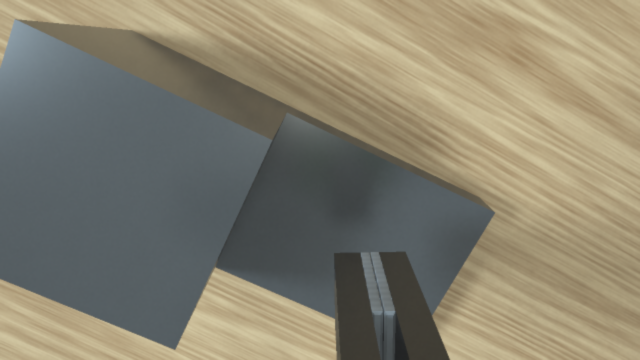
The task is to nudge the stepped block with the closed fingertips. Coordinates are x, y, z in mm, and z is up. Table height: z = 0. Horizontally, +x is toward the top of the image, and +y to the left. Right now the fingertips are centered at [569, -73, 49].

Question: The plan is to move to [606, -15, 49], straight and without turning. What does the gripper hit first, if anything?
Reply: The stepped block

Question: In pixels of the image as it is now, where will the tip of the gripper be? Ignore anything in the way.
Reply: [100, 129]

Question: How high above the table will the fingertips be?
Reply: 49 mm

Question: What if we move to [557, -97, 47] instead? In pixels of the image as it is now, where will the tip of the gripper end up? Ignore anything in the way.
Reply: [469, 330]

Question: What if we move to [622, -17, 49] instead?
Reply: [98, 50]
